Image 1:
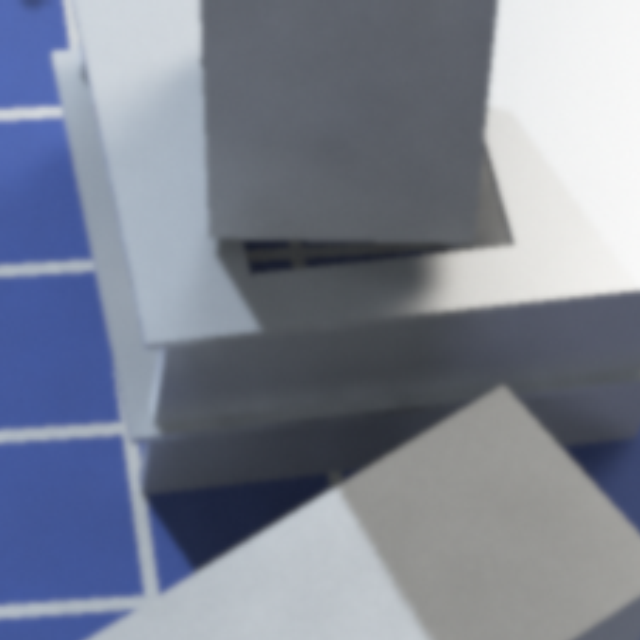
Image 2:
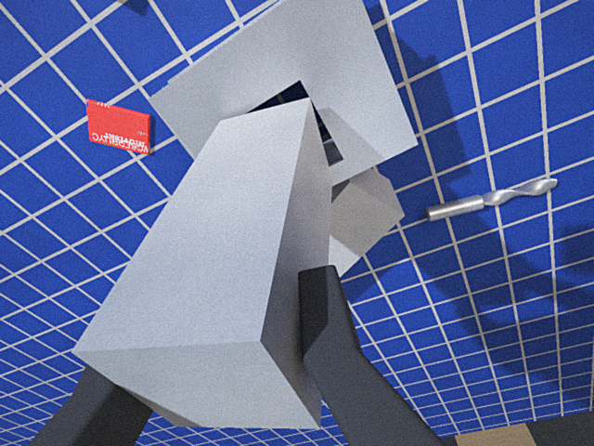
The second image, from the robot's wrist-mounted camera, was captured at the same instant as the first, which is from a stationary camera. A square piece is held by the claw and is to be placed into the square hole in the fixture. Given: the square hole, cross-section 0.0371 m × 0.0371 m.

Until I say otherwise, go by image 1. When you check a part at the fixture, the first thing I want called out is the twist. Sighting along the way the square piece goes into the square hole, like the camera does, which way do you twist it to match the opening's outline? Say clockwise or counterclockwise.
counterclockwise
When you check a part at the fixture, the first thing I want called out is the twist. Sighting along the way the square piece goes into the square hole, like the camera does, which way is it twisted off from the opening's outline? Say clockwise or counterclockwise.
clockwise
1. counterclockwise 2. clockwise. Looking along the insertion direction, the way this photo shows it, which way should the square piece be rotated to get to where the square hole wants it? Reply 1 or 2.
1
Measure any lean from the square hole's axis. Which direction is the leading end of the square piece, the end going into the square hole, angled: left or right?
right
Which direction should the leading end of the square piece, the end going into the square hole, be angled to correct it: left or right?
left
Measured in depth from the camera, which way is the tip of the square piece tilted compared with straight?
Away from the camera
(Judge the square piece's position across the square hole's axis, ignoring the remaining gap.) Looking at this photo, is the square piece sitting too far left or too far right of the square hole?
It's sitting too far left.
